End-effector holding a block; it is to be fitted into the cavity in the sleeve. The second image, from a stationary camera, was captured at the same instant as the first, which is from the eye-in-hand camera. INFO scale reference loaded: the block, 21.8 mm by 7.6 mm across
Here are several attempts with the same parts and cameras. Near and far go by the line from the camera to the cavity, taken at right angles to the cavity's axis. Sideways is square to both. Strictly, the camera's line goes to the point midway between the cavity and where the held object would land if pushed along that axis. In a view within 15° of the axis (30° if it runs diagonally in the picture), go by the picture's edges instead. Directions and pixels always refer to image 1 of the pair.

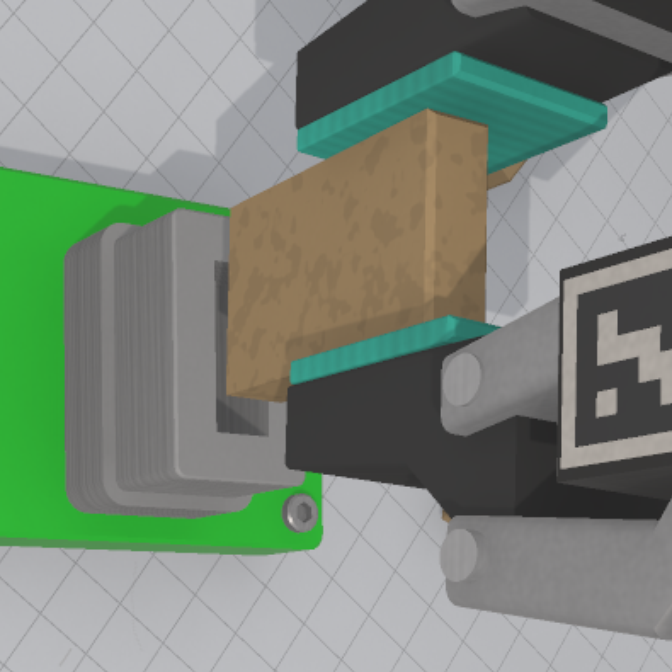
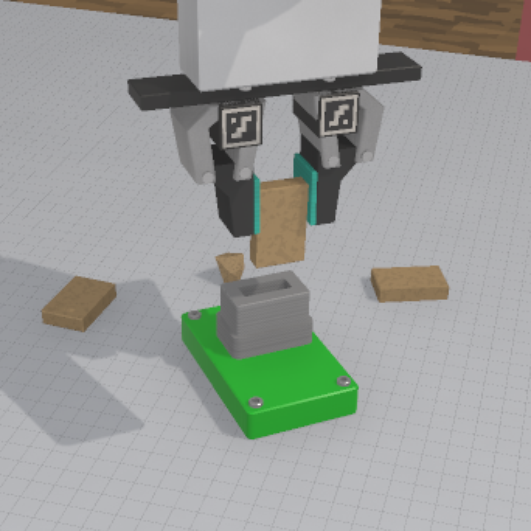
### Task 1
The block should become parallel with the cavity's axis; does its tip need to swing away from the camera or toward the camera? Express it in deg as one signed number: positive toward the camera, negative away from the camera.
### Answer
2

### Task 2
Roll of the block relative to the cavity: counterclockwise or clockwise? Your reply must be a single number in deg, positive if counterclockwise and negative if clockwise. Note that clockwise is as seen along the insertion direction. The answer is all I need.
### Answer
-2

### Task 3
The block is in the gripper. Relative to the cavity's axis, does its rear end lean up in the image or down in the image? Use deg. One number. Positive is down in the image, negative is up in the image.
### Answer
-1

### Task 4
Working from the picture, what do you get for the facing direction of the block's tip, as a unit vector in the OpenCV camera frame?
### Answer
[-0.49, 0.04, 0.87]

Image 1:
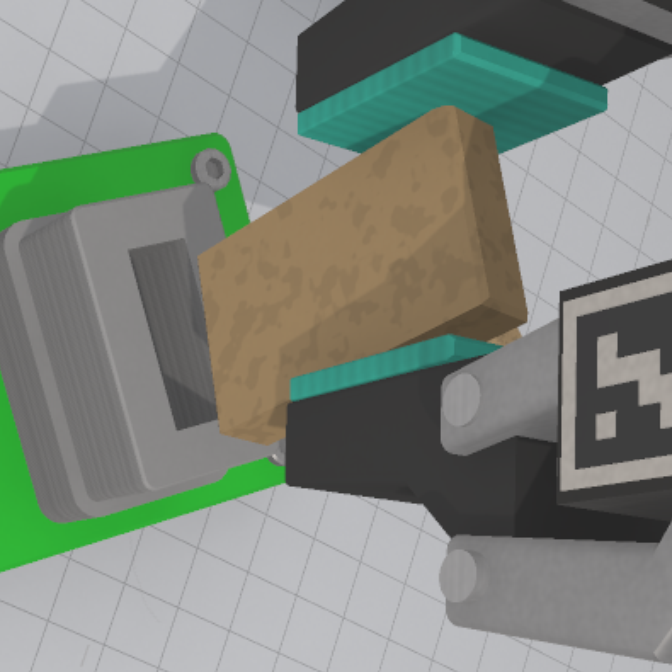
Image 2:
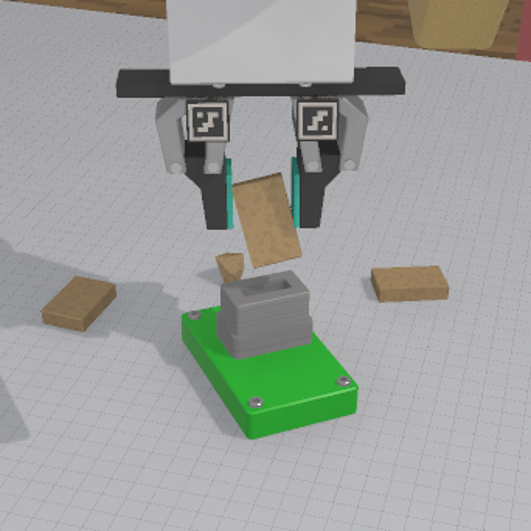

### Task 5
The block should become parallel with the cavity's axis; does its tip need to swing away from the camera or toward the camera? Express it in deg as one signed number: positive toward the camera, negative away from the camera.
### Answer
-18

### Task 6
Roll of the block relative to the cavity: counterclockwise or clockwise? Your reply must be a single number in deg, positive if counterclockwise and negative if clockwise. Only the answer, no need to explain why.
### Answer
-21

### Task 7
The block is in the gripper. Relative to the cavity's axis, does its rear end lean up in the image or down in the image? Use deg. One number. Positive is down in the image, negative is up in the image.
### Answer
-8

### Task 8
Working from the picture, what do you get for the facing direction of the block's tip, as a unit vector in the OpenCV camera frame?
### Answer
[-0.67, 0.26, 0.70]

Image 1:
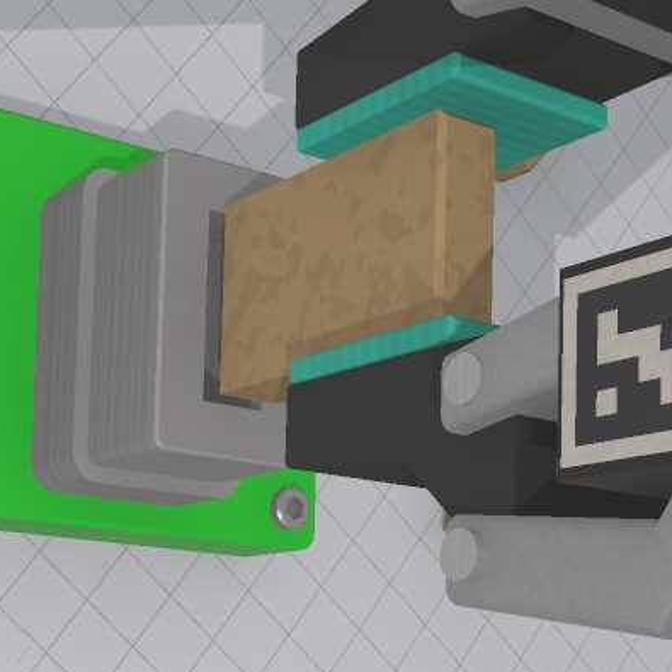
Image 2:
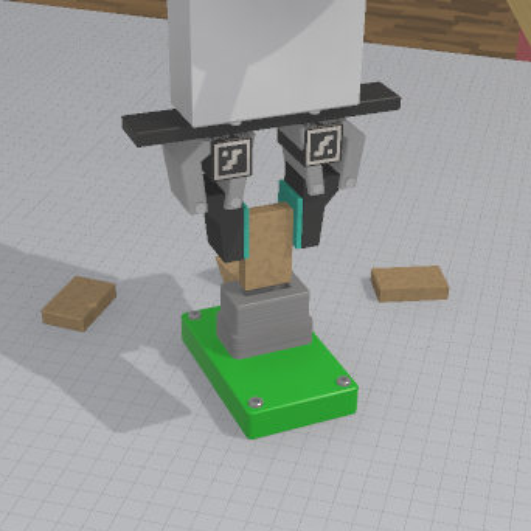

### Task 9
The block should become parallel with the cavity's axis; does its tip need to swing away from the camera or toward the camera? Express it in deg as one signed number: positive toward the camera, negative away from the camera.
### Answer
0

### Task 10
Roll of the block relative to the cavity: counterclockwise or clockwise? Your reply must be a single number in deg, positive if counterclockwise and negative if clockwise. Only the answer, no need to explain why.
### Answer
0

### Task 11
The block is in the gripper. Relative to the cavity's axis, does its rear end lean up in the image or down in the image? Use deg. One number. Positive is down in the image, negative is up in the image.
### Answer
0

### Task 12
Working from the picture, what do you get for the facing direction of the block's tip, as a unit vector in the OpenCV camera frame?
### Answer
[-0.54, 0.04, 0.84]

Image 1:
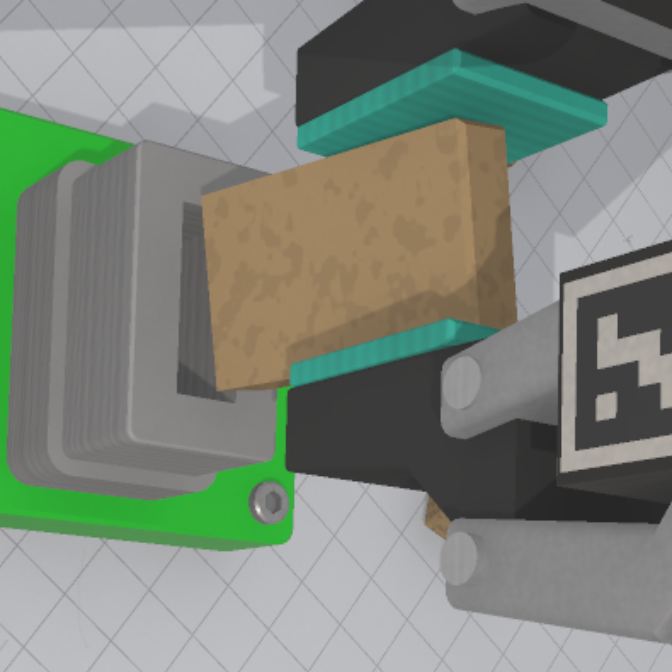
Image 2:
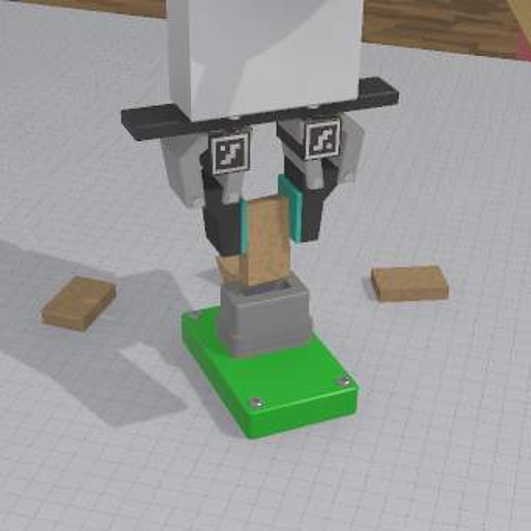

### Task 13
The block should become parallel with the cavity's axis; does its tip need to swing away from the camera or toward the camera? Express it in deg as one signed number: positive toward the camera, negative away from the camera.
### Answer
-8

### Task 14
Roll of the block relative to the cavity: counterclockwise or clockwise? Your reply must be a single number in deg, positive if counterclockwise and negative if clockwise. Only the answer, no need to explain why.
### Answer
10

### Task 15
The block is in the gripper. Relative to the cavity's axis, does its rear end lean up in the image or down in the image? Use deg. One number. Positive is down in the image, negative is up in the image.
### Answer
5

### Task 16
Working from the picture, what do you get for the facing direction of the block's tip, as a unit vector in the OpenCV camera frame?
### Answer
[-0.66, 0.01, 0.75]
